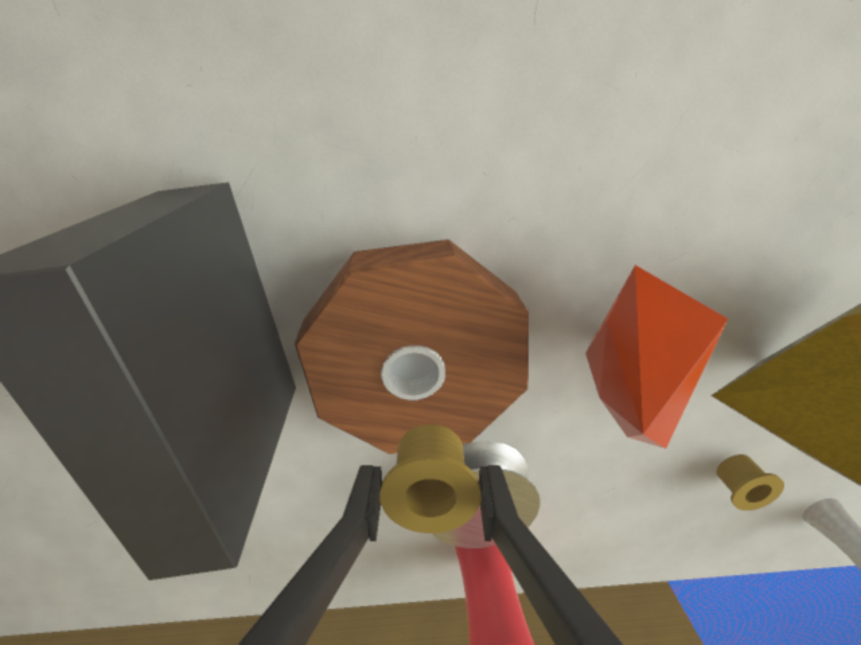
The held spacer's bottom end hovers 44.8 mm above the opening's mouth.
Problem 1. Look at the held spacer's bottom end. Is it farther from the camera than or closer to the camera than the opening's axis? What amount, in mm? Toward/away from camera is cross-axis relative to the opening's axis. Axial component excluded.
0 mm
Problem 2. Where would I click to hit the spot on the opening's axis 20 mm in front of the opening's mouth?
(416, 404)
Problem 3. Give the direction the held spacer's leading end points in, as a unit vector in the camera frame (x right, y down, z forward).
[0.00, -0.42, 0.91]
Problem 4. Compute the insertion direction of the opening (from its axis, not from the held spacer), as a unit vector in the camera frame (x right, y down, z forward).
[-0.08, -0.47, 0.88]
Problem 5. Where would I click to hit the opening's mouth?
(413, 374)
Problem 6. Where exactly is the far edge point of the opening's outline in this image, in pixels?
(415, 395)
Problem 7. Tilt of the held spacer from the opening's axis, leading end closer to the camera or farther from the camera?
farther
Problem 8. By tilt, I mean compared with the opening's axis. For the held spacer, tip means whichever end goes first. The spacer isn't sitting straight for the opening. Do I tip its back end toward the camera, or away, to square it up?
Away
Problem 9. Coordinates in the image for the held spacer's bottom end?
(430, 450)
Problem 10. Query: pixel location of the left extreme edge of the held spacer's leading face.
(398, 452)
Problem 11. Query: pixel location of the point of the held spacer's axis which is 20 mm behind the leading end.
(430, 498)
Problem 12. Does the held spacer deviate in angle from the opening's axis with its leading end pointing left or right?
right
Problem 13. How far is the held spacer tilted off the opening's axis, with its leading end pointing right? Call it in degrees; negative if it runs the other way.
4
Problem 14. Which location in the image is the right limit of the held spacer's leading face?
(463, 448)
